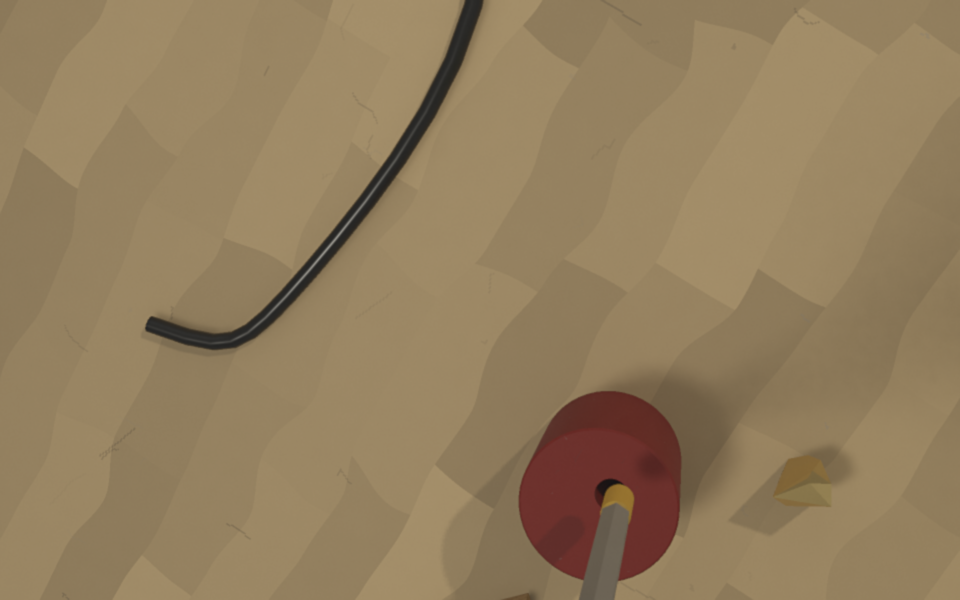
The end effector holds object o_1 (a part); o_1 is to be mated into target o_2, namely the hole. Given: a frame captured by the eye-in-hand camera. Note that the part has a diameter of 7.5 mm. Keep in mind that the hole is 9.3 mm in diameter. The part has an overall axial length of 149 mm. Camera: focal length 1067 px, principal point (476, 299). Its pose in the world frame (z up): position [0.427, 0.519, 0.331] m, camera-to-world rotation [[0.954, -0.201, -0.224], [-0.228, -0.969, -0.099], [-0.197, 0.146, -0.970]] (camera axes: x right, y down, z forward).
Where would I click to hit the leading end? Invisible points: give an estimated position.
(619, 497)

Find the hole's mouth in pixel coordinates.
(611, 494)

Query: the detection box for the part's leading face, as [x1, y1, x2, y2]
[609, 487, 630, 507]

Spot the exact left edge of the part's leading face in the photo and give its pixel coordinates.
(609, 494)

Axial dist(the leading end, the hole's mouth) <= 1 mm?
No

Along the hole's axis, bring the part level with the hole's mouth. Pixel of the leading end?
(624, 474)

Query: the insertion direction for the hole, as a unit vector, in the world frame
[0.00, 0.00, -1.00]

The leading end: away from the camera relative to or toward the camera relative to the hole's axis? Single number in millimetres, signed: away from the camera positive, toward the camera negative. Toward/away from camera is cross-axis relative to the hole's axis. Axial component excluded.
-6.5

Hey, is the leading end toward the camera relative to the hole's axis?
Yes

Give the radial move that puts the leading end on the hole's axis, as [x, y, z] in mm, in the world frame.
[-4.7, -5.0, 0.0]

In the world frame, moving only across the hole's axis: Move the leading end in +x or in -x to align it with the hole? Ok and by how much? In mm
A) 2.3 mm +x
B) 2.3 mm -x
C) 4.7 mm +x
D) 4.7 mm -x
D

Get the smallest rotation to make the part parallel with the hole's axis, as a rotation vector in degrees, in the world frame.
[0, 0, 0]

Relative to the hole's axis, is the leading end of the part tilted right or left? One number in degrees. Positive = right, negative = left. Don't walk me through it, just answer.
0

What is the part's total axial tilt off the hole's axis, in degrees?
0
